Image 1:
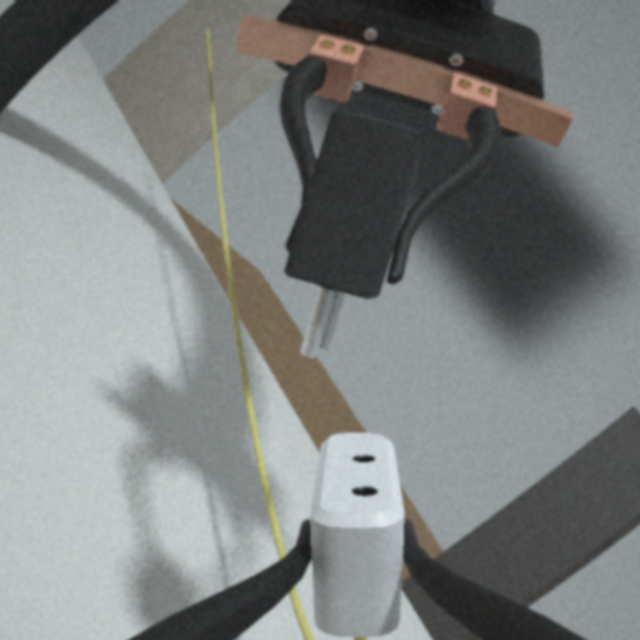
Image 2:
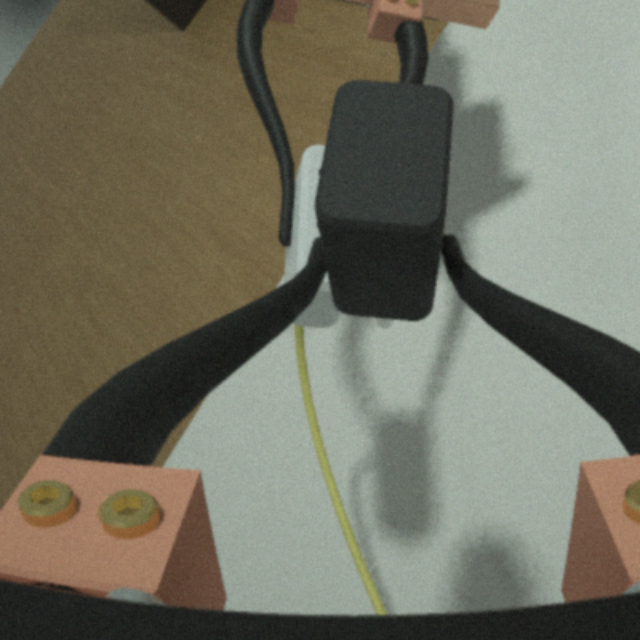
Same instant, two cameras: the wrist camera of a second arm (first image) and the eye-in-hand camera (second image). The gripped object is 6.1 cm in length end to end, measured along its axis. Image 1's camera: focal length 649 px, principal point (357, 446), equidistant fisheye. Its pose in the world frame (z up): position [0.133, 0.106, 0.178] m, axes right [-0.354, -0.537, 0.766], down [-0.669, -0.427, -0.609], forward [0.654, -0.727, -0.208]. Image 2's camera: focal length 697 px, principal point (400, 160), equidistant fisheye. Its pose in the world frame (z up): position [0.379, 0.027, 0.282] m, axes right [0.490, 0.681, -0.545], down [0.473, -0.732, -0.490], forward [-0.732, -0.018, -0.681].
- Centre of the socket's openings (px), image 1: (364, 473)
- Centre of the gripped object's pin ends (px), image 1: (314, 352)
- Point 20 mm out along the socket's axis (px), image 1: (364, 384)
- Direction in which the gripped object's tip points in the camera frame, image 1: [-0.28, 0.92, 0.26]
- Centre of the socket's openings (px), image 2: (326, 198)
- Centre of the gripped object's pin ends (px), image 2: (388, 286)
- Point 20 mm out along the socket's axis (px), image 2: (341, 159)
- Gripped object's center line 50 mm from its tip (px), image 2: (387, 181)
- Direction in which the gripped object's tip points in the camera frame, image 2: [-0.01, 0.56, 0.83]
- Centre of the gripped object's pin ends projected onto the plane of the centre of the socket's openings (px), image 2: (369, 317)
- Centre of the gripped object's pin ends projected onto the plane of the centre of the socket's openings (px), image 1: (316, 422)
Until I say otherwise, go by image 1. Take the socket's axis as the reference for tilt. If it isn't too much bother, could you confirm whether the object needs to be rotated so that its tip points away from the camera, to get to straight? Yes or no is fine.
Yes
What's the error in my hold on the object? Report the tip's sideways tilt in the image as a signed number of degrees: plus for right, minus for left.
-17°
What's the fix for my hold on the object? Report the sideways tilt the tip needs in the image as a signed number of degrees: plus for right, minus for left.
17°
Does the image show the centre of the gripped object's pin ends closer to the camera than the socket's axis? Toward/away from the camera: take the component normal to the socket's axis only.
No
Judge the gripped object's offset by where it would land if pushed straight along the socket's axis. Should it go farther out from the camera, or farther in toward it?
Farther in toward the camera, 38.3 mm.
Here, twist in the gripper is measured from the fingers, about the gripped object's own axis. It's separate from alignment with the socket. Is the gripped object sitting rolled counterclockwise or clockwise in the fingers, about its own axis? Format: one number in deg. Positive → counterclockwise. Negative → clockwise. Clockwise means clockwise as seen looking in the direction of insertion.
-7
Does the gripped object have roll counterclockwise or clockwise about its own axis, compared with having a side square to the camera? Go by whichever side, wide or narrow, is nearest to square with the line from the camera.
Clockwise
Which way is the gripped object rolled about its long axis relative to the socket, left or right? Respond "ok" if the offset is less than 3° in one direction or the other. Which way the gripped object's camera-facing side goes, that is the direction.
Left
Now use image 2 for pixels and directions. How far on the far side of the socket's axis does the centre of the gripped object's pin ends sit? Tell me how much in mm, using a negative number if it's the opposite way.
-30.5
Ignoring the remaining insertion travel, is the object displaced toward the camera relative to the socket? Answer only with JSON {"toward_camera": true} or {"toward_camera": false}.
{"toward_camera": true}
